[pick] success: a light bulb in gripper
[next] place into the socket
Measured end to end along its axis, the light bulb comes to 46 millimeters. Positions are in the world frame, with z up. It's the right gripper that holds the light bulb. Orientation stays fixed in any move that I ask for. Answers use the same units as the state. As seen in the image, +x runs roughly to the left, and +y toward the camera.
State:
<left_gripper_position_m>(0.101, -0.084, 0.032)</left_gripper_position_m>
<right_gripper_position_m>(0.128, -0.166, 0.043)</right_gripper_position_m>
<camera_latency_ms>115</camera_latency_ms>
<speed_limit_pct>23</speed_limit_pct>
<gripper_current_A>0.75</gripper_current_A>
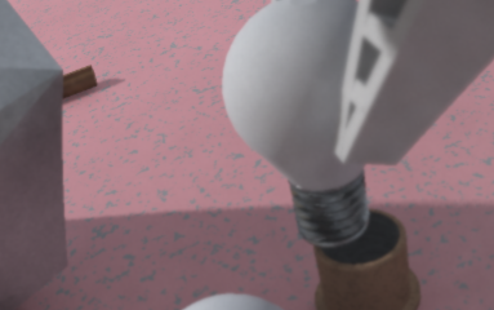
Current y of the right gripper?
-0.166 m

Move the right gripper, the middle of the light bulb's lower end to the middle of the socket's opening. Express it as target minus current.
(-0.005, 0.003, -0.001)
